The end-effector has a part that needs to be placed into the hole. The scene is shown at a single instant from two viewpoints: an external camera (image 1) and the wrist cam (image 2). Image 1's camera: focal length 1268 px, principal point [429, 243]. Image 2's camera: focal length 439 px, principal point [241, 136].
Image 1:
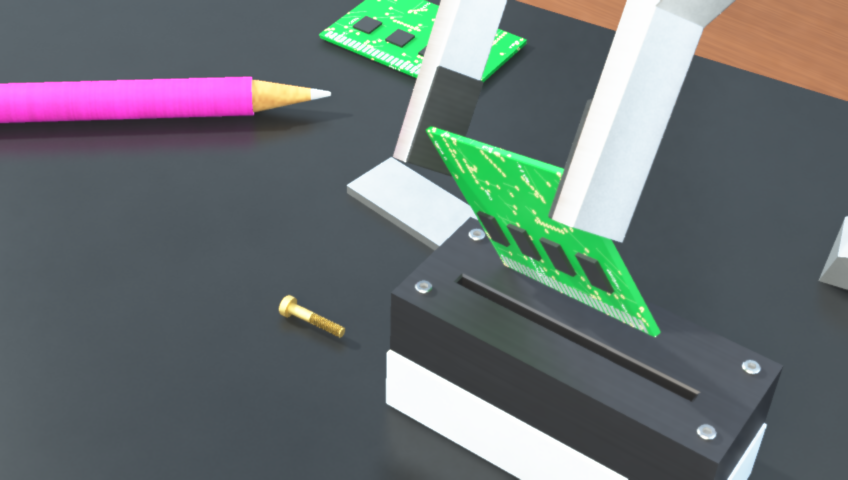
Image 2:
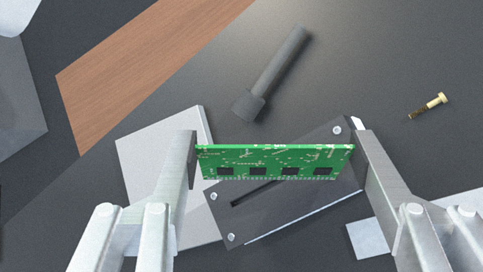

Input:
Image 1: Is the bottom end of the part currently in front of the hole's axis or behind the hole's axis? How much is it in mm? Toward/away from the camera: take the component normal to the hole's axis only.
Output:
in front, 1.3 mm

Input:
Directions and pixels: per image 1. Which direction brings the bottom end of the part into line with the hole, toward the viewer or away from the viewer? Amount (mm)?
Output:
away, 1.3 mm

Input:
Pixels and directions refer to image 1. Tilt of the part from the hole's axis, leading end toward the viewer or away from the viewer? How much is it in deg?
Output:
toward, 6.7°

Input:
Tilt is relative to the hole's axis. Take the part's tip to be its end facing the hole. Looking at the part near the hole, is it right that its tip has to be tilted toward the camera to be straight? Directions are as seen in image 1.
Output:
No

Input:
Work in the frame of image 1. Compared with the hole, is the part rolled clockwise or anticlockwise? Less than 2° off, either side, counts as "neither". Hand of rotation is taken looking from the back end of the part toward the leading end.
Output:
clockwise

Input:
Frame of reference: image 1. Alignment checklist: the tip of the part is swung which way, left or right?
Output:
right

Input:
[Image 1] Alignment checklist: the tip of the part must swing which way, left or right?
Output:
left

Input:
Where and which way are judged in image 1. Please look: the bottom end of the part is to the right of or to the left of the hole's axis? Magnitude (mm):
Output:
left, 0.5 mm

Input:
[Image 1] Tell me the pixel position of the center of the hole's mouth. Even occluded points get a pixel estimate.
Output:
[572, 334]

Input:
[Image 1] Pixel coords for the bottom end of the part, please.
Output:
[575, 296]

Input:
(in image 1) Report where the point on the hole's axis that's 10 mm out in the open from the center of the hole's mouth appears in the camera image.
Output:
[576, 303]

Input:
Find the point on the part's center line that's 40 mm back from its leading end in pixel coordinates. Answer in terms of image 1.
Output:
[493, 150]

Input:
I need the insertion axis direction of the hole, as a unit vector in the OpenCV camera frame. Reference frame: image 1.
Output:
[-0.03, 0.74, 0.68]

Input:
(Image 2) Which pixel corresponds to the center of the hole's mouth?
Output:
[280, 179]

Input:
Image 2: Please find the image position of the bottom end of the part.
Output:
[269, 178]

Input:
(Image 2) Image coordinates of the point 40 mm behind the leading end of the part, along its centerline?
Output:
[275, 146]

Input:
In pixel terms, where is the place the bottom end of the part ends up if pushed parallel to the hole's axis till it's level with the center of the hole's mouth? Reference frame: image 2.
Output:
[279, 176]

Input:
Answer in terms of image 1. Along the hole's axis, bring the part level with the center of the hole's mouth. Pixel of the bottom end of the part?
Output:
[569, 338]
